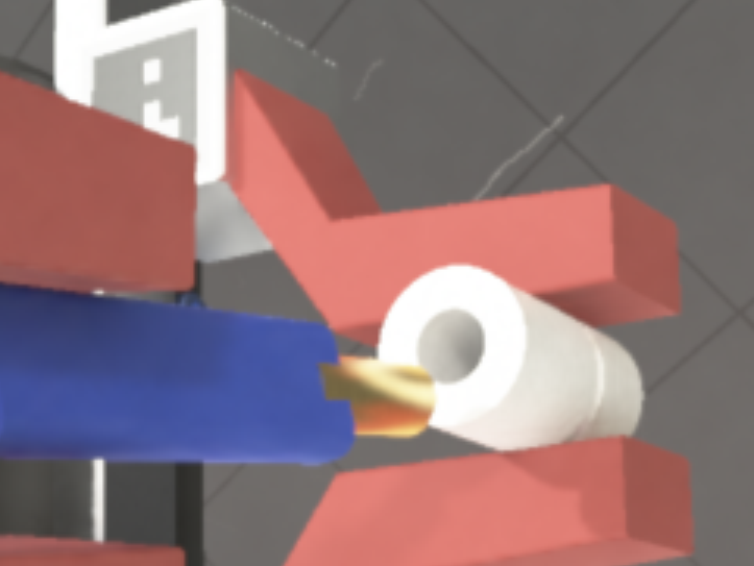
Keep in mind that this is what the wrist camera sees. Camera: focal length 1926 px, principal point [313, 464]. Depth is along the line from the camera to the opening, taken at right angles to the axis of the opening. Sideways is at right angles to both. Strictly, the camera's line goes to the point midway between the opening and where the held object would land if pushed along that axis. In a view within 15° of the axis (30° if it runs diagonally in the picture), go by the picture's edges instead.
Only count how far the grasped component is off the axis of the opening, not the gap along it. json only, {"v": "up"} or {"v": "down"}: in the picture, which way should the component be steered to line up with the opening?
{"v": "up"}
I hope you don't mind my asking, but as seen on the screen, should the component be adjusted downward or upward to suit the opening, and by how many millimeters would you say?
Upward, 5 mm
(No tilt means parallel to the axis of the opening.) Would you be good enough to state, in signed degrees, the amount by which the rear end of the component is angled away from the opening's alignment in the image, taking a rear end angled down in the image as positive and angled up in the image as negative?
+8°
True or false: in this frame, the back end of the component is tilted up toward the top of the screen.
False
